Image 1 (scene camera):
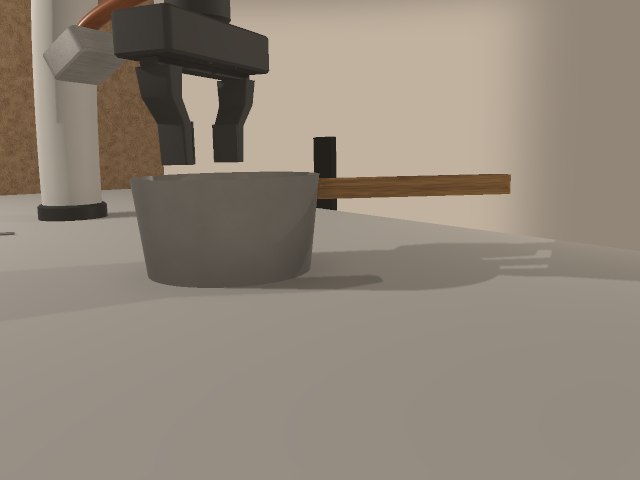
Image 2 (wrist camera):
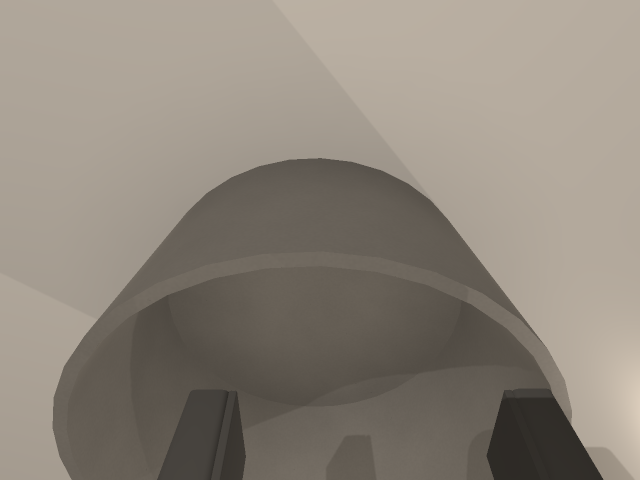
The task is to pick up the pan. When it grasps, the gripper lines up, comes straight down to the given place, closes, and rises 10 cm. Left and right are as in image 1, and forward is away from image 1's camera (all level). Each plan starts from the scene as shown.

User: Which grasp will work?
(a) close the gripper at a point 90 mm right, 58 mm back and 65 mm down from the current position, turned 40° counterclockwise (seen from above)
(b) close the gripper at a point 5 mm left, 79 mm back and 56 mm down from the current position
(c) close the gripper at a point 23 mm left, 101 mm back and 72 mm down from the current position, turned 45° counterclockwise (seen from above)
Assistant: (b)
